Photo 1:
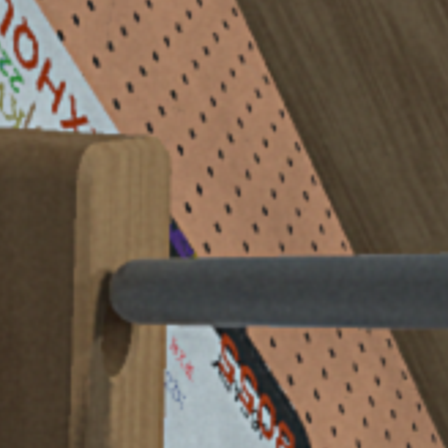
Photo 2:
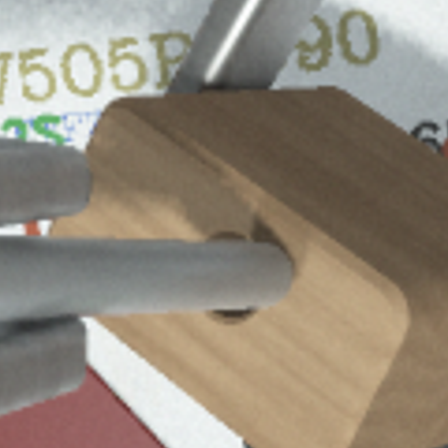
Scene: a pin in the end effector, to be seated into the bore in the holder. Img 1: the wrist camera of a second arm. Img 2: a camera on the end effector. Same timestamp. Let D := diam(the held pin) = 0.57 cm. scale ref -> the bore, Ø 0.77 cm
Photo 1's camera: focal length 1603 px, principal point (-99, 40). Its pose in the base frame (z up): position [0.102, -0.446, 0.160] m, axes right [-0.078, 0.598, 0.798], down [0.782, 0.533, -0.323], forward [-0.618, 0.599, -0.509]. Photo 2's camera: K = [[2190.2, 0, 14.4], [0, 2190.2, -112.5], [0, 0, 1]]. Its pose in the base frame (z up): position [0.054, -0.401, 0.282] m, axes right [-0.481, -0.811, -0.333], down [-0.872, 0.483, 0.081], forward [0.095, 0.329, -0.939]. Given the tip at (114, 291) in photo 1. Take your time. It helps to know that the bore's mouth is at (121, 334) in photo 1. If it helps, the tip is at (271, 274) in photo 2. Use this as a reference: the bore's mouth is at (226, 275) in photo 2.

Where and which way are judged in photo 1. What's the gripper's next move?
Swing the pin's rear end 5° down in the image and 12° farther from the camera, pivoting on its tip. Move the pin 4 mm down in the image and 4 mm farther from the camera. Then slide it straight in.
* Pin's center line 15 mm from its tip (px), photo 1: (270, 291)
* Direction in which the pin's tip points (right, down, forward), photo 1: [-0.75, 0.10, 0.65]
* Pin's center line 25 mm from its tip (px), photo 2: (160, 275)
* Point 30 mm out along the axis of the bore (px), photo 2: (16, 310)
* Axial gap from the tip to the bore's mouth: 0 mm
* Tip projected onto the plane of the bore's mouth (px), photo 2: (273, 274)
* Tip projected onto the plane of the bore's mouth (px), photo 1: (110, 291)
